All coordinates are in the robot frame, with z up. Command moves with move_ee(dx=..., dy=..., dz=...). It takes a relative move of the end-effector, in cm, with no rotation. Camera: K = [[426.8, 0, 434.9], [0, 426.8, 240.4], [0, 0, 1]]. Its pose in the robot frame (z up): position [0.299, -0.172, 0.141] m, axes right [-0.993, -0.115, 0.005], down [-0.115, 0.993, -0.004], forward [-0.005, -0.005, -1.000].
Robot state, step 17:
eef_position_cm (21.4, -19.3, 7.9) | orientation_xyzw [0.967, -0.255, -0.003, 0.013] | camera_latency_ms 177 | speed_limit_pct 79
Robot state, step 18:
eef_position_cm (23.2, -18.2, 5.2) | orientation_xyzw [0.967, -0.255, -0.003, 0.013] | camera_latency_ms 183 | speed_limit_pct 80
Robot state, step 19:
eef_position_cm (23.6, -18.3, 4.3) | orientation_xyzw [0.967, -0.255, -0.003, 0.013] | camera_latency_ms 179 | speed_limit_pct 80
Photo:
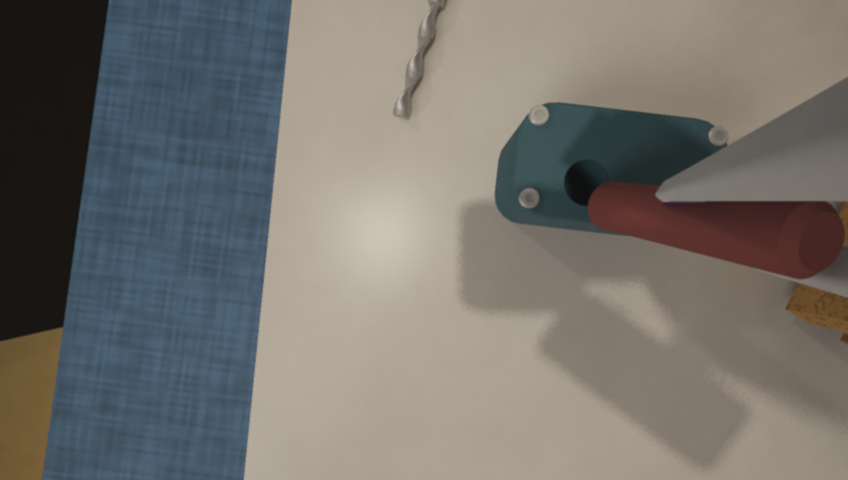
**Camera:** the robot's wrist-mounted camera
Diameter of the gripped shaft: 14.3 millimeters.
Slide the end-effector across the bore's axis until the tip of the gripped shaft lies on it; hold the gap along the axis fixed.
move_ee(dx=0.4, dy=-0.7, dz=0.0)
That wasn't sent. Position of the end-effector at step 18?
(23.2, -18.2, 5.2)
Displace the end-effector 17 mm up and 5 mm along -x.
move_ee(dx=-0.5, dy=0.0, dz=1.7)
